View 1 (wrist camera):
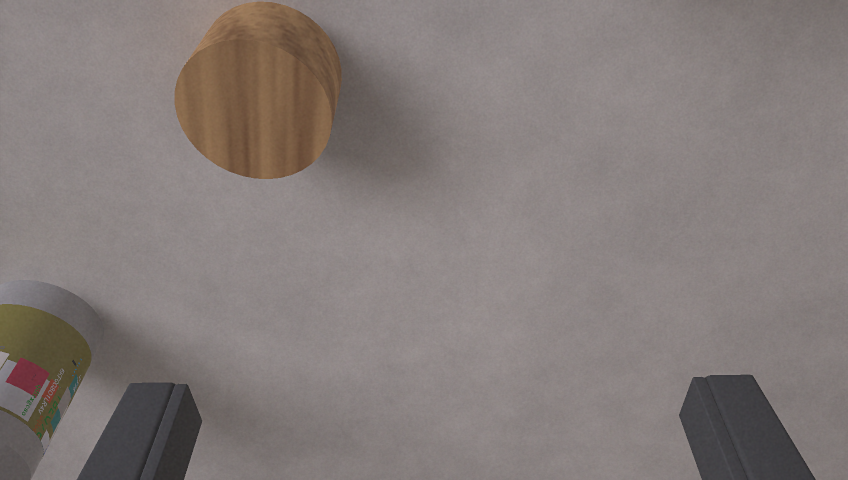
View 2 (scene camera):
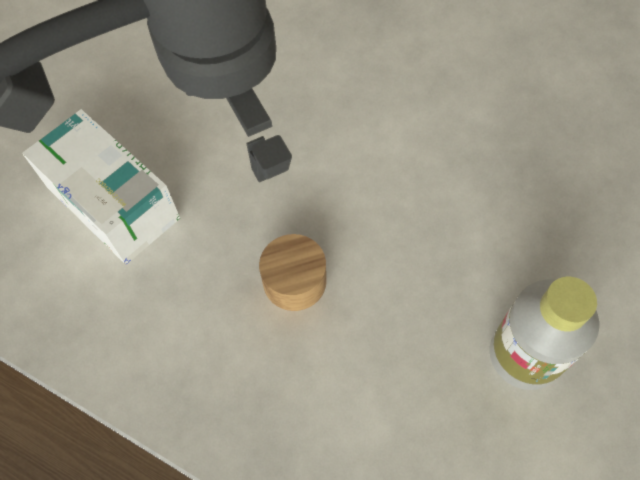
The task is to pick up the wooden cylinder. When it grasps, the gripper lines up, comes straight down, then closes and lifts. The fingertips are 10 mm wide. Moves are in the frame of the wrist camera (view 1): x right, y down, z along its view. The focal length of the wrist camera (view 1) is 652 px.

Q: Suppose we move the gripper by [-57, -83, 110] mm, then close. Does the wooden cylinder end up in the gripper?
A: Yes.
